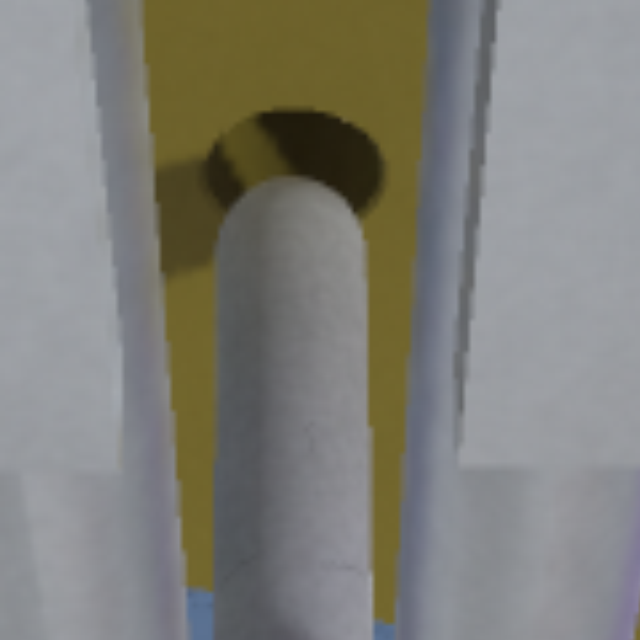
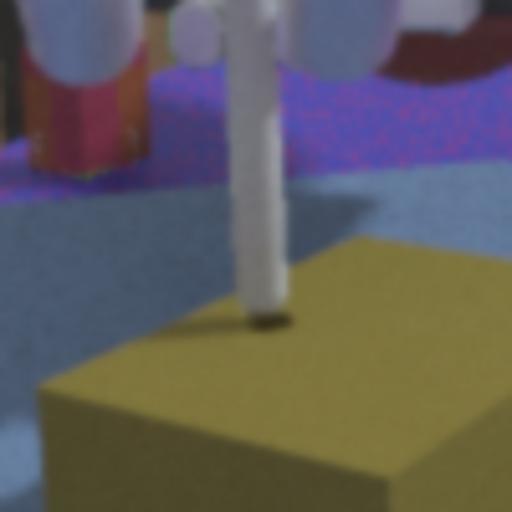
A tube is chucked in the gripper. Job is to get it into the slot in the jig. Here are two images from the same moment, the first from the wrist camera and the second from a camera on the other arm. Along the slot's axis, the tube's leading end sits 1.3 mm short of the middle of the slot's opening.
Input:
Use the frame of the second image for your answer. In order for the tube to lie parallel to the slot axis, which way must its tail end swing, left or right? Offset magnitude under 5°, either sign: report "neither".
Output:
neither

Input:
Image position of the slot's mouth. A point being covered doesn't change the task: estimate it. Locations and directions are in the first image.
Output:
(293, 177)

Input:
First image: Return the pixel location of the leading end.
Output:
(290, 197)

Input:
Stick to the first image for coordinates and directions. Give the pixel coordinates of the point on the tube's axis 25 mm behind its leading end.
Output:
(293, 589)

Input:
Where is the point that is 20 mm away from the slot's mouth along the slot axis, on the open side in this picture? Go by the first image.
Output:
(296, 485)

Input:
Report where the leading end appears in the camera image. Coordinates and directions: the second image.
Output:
(262, 313)

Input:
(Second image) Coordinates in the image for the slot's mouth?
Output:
(263, 321)

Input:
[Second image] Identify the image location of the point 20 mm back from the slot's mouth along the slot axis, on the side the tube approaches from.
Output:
(259, 202)

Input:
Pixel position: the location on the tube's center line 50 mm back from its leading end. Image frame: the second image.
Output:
(249, 7)

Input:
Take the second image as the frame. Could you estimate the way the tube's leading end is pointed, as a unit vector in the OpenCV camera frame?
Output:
[0.05, 0.97, 0.23]

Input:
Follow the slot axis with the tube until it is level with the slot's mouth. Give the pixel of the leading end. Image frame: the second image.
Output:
(262, 321)

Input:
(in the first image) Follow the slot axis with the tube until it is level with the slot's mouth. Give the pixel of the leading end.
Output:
(290, 177)
